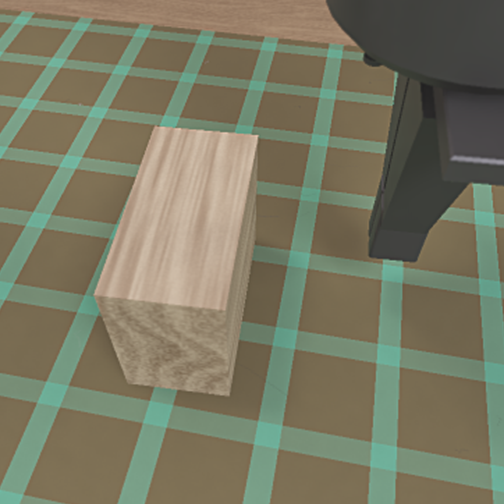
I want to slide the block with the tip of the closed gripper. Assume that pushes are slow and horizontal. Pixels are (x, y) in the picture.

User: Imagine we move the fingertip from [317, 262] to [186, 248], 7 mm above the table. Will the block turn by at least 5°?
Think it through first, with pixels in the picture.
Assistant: In the picture, it goes mostly left.
The center of mass is at [191, 261]. Projected to the push's height, it's at [195, 293].
The push's line passes above the center of mass.
Pushing left, above the center of mass, turns it counterclockwise.
Answer: Yes
